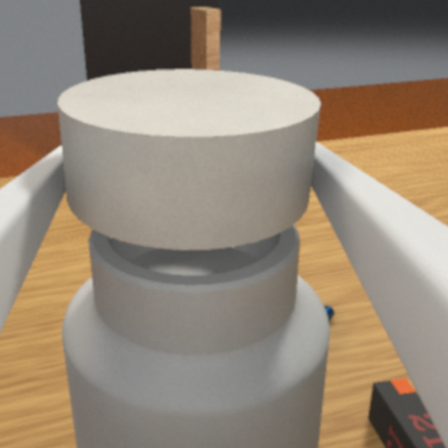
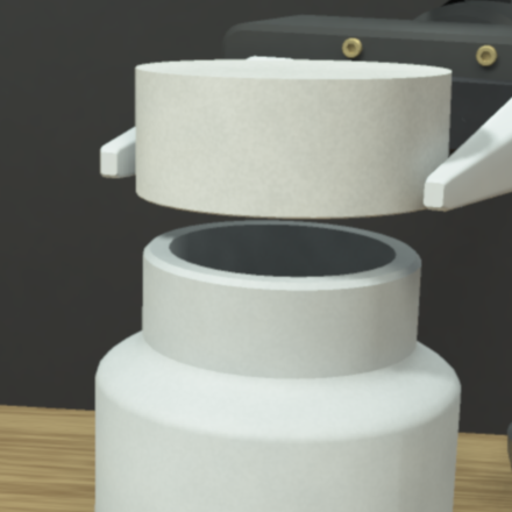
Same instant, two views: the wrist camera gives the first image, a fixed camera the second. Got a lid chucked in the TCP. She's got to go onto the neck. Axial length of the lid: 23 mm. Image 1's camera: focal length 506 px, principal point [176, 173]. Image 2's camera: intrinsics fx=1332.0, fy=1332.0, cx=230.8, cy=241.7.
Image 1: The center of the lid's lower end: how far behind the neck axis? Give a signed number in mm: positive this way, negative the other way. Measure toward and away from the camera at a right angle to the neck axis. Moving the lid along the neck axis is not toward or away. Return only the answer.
0.1
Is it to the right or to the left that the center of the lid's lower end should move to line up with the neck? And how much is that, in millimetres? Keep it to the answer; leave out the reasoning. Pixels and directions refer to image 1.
right, 1.3 mm
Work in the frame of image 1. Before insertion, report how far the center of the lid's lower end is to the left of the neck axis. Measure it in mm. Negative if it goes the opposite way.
1.3
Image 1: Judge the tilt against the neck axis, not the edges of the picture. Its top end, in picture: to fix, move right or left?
left
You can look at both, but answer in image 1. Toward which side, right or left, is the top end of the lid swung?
right
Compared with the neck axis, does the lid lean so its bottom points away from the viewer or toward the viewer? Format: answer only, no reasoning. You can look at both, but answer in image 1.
away
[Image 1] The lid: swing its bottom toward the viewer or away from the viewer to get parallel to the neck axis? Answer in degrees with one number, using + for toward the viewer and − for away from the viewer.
2
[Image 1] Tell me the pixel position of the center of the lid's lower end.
[187, 188]
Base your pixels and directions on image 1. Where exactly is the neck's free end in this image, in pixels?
[193, 228]
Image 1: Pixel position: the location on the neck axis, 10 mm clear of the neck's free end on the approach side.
[192, 191]
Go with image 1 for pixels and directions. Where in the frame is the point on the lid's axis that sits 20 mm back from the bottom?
[188, 108]
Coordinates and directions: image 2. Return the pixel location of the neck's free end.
[282, 248]
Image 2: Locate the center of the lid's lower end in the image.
[290, 192]
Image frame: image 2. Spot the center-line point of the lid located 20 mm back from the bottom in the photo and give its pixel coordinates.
[292, 84]
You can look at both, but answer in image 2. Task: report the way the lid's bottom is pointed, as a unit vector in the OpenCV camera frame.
[-0.01, 0.98, 0.19]
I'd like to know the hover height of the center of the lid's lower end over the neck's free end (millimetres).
10.9 mm
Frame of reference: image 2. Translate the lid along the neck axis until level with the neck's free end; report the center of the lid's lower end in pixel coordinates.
[288, 249]
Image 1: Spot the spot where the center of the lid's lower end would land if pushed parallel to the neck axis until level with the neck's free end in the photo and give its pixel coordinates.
[188, 228]
